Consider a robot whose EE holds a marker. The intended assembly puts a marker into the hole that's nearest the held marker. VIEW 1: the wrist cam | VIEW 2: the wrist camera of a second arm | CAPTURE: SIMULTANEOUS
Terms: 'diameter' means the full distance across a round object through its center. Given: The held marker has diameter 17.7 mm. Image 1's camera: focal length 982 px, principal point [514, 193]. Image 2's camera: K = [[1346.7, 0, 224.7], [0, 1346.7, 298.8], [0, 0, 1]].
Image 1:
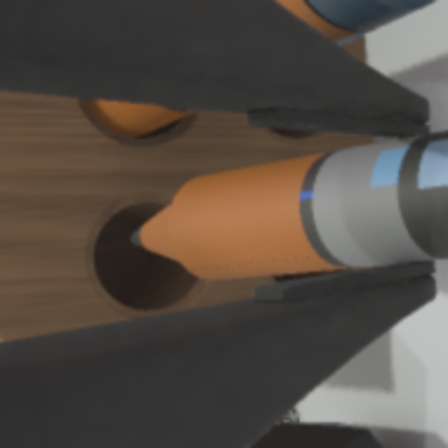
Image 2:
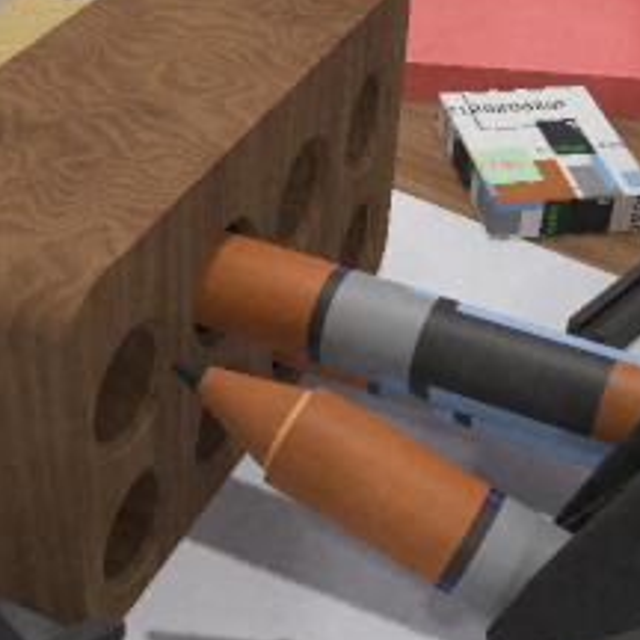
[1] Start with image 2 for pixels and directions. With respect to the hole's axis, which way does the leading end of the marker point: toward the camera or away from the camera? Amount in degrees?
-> Toward, 11°

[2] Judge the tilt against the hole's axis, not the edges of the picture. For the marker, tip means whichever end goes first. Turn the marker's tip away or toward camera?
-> away

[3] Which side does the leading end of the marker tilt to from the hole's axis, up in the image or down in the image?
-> Up

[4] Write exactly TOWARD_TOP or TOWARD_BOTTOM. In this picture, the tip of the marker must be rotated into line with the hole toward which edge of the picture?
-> TOWARD_BOTTOM

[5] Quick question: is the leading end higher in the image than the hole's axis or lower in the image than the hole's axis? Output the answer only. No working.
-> Higher

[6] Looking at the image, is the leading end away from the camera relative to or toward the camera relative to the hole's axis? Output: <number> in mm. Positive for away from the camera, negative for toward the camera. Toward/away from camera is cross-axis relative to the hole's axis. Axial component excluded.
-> -1

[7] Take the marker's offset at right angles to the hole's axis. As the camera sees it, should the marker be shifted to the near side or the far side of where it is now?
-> the far side
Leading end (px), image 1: [135, 238]
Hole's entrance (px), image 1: [153, 255]
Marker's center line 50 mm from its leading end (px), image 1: [332, 210]
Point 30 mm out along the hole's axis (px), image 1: [217, 244]
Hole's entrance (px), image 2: [133, 387]
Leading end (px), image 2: [175, 363]
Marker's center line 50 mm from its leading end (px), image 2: [448, 527]
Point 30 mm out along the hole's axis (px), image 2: [300, 447]
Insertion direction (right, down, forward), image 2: [-0.89, -0.29, 0.37]
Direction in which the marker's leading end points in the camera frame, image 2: [-0.85, -0.50, 0.19]
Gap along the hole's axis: 6 mm
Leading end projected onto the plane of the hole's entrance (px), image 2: [142, 352]
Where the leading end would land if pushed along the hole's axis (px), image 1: [124, 240]

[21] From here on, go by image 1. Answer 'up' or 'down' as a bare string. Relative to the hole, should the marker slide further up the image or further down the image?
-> down

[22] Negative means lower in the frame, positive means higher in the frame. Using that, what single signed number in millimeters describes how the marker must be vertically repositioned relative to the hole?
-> -4 mm
